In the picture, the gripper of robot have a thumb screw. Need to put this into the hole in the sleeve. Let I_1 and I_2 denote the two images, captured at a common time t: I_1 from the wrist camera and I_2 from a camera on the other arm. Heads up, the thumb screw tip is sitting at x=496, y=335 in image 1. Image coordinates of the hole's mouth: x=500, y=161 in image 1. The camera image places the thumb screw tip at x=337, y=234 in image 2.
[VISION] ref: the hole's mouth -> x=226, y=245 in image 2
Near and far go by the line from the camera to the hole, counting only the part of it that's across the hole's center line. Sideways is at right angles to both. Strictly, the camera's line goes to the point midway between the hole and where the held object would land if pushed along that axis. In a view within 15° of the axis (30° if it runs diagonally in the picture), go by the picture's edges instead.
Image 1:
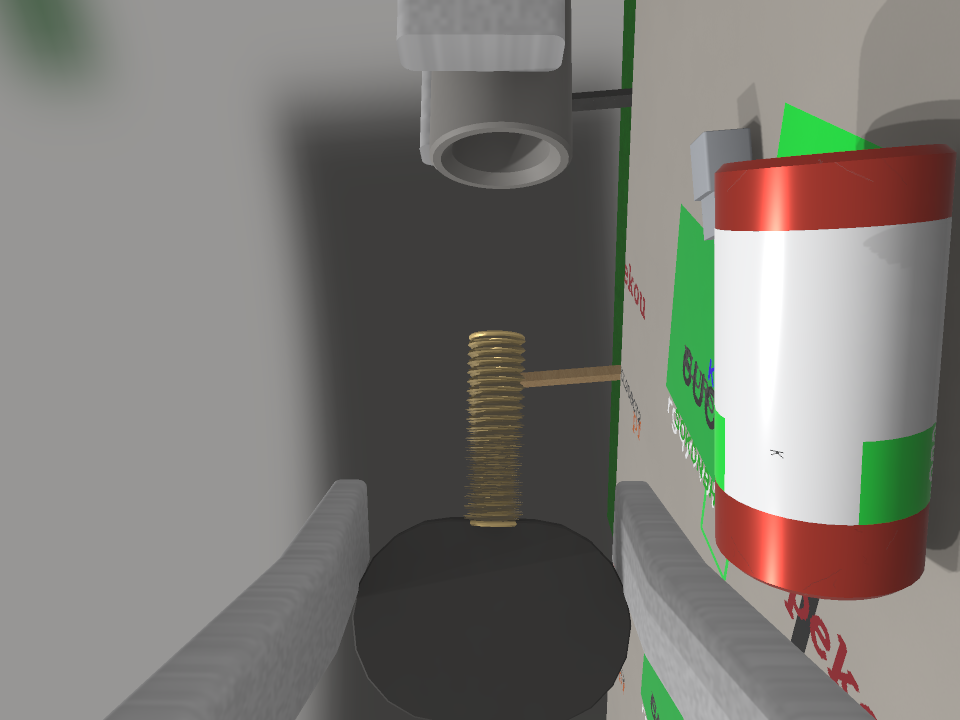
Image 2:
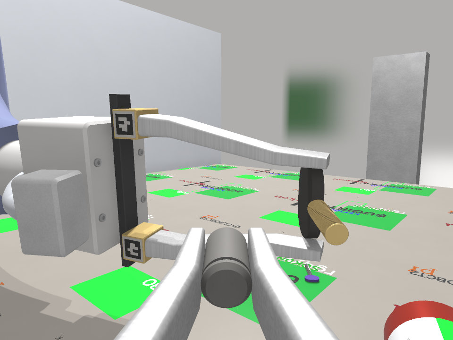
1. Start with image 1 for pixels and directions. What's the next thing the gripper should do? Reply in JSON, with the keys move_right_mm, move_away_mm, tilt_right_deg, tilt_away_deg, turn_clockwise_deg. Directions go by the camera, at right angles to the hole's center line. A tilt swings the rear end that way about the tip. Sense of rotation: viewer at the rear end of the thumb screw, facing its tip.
{"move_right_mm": 0.3, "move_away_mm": -45.3, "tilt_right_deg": 1, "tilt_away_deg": 0, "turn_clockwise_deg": 0}
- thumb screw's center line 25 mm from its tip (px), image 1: x=493, y=484
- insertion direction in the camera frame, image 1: [0.01, -0.99, 0.16]
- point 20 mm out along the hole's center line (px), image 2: x=226, y=225
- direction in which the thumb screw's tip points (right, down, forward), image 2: [-0.01, 0.24, -0.97]
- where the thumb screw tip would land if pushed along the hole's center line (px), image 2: x=346, y=246
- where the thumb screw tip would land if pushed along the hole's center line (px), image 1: x=497, y=278
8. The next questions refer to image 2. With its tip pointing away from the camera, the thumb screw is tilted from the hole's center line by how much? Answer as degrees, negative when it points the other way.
0
